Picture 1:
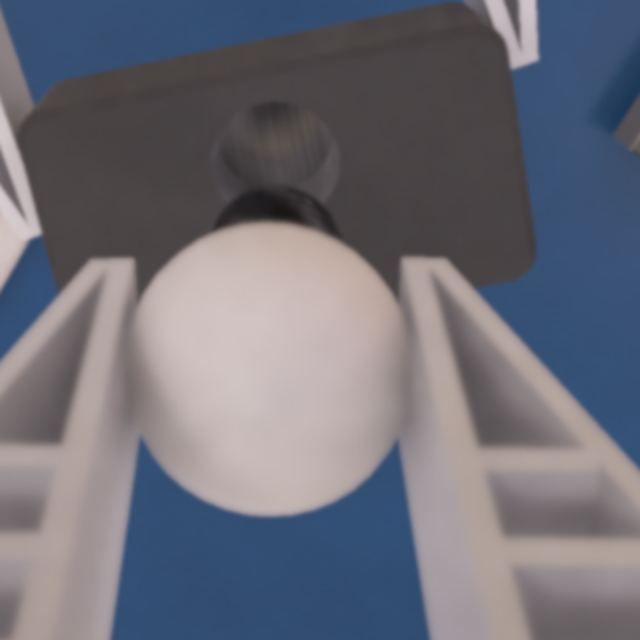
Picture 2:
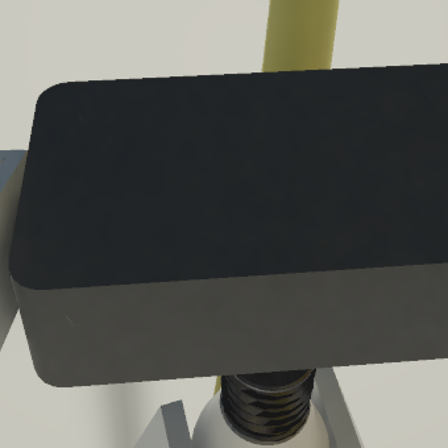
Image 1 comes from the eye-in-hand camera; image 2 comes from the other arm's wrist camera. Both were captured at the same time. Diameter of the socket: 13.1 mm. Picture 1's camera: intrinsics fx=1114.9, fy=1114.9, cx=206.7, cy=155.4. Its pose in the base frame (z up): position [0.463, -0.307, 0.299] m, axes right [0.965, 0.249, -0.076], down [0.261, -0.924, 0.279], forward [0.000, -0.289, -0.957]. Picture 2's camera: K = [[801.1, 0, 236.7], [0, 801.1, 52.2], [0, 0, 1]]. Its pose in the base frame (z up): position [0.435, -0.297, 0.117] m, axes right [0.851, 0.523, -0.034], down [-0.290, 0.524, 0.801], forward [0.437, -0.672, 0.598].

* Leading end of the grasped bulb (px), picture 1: (275, 245)
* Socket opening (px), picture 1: (275, 164)
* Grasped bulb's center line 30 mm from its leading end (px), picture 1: (265, 402)
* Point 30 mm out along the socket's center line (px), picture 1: (279, 274)
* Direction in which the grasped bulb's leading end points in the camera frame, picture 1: [0.08, -0.26, 0.96]
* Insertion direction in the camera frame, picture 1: [0.05, -0.27, 0.96]
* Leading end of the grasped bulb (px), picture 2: (270, 346)
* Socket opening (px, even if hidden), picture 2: (284, 289)
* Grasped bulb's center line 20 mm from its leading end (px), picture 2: (261, 433)
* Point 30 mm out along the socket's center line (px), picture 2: (275, 431)
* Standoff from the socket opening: 15.3 mm
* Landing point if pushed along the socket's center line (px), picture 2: (274, 266)
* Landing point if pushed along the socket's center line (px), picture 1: (274, 193)

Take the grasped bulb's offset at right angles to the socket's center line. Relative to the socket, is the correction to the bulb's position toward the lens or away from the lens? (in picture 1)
Toward the lens

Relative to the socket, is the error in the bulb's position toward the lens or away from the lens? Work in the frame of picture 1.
Away from the lens

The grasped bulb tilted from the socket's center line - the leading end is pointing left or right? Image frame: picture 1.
Right

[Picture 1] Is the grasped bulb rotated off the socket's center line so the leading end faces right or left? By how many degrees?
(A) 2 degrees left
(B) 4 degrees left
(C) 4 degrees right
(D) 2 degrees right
D

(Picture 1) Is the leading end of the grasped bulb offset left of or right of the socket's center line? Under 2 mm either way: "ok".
ok

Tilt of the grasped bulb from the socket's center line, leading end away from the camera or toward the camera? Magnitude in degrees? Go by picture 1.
Away, 1 degree

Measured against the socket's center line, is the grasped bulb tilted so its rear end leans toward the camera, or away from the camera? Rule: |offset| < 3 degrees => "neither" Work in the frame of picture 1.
neither

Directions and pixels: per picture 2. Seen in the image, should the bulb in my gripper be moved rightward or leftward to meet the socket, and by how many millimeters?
Rightward, 1.3 mm

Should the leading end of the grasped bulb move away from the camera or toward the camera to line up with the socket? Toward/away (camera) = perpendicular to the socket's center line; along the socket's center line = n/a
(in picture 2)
Toward
